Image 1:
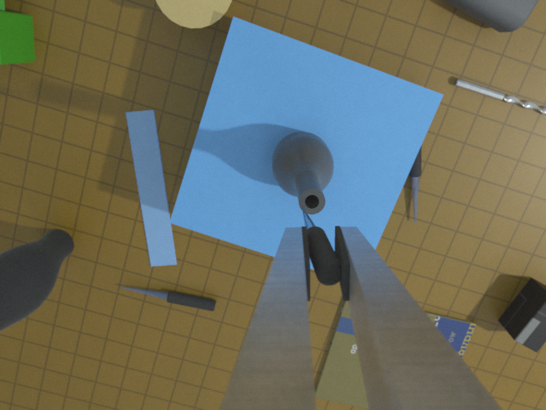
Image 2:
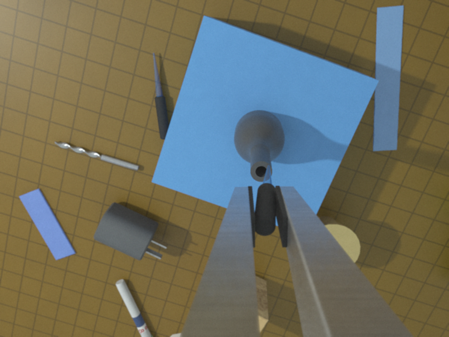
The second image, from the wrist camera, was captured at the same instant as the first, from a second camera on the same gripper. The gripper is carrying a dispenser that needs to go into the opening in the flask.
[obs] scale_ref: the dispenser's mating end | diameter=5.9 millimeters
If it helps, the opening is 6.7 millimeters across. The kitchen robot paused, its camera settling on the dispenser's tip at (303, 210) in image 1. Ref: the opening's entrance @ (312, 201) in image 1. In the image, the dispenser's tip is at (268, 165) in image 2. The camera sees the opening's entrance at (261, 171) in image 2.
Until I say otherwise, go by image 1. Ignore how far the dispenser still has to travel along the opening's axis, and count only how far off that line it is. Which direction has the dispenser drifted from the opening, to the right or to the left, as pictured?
It has drifted to the left.
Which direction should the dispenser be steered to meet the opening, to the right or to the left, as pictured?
It should be steered to the right.
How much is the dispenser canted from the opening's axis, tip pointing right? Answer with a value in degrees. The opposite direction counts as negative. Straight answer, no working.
-3.6
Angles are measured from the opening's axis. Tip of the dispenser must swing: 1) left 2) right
2
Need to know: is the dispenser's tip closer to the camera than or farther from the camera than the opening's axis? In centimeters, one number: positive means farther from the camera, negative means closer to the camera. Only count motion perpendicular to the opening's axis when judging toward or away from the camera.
0.3
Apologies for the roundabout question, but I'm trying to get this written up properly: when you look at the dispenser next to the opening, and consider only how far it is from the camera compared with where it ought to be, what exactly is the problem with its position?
It's too far from the camera
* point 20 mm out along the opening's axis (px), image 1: (315, 215)
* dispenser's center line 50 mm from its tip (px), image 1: (319, 248)
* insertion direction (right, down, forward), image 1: [0.00, -0.30, 0.95]
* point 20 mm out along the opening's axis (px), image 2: (262, 184)
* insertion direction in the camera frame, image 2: [0.06, -0.32, 0.95]
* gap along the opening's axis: 0.1 cm
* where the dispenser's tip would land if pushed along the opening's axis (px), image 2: (268, 165)
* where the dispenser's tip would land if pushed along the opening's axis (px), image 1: (303, 209)
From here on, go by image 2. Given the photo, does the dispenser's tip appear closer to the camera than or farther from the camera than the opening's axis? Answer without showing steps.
closer
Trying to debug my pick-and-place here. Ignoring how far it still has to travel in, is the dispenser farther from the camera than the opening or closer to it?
Closer
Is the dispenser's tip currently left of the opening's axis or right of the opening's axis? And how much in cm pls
right, 0.4 cm
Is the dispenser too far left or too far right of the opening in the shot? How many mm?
Right, 4 mm
